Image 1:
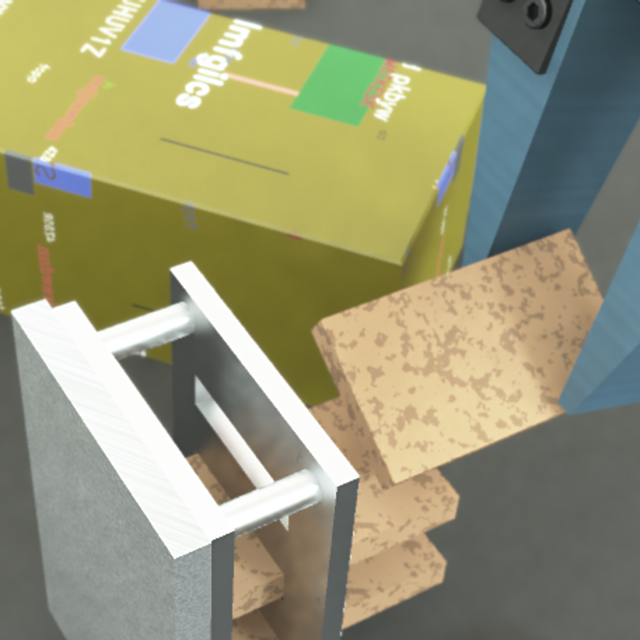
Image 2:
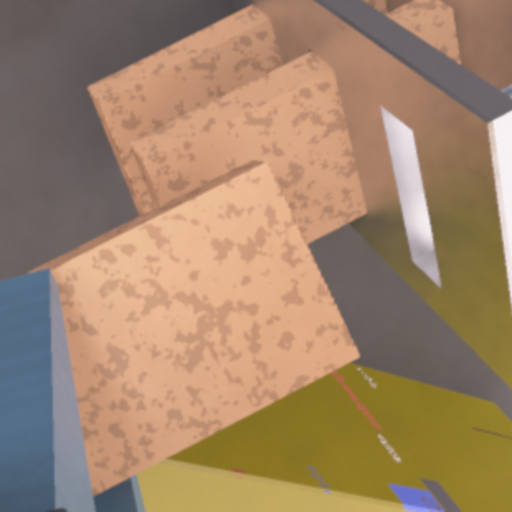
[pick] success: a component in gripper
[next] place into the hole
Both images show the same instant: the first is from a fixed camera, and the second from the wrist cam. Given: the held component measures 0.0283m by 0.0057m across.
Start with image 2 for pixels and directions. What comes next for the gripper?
Turn the component 31 deg clockwise, as seen from its rear end. Then guide it straight in.

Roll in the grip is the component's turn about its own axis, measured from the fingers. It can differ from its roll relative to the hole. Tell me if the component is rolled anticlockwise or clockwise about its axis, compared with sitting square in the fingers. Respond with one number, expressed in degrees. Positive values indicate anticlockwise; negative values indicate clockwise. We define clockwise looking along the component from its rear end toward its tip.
31
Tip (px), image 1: [351, 405]
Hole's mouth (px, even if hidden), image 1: [263, 441]
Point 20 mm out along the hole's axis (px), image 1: [373, 397]
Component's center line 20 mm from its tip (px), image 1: [457, 364]
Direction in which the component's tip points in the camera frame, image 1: [-0.85, 0.34, -0.40]
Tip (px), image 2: [306, 255]
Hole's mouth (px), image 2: [412, 201]
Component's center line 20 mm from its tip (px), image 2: [173, 324]
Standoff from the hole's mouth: 16 mm
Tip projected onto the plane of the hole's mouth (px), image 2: [411, 201]
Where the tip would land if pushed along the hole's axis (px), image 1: [262, 441]

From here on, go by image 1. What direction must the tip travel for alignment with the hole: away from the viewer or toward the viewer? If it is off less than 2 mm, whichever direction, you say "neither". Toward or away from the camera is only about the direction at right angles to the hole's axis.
neither
